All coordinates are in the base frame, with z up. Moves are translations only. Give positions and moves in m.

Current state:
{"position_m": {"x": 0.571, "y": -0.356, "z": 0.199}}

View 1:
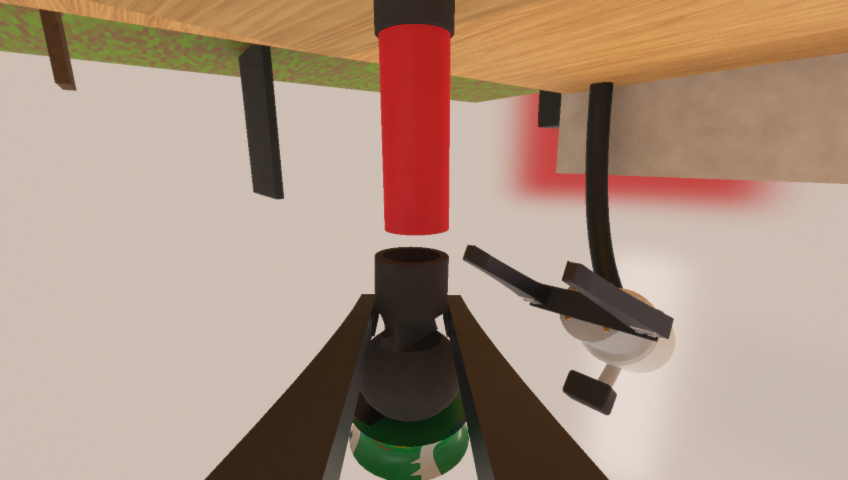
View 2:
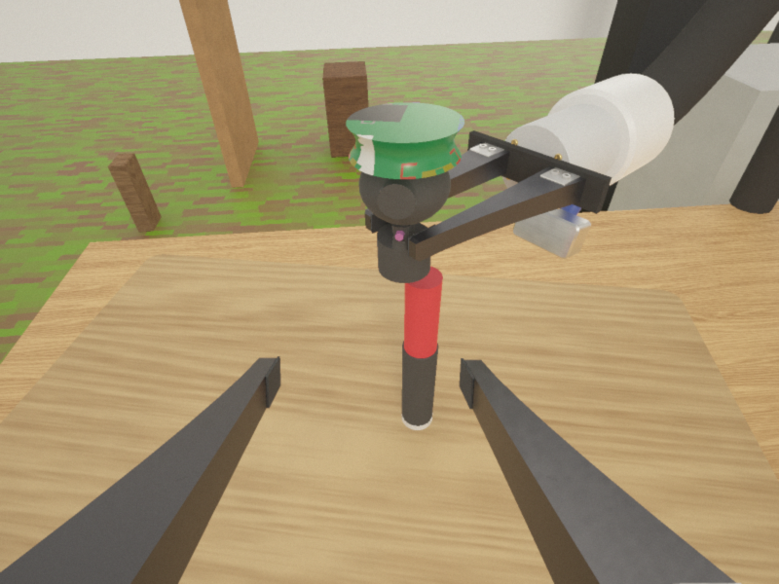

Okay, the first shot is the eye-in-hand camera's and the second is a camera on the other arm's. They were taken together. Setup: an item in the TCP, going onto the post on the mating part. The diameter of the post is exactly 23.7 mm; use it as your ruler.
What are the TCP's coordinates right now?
{"x": 0.571, "y": -0.356, "z": 0.199}

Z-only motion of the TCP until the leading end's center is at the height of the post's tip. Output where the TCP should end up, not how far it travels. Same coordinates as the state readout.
{"x": 0.571, "y": -0.356, "z": 0.185}
